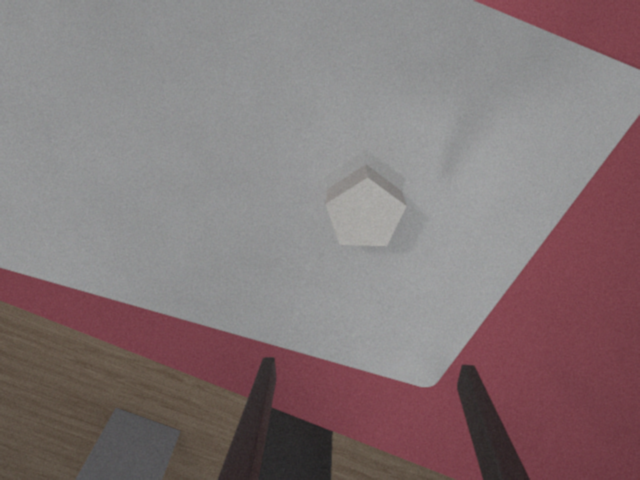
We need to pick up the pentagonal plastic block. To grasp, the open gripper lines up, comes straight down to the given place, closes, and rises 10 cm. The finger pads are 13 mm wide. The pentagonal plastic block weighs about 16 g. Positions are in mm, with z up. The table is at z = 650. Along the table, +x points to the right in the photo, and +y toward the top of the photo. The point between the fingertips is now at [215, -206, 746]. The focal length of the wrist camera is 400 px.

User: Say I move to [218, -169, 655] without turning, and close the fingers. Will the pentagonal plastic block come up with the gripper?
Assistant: No.
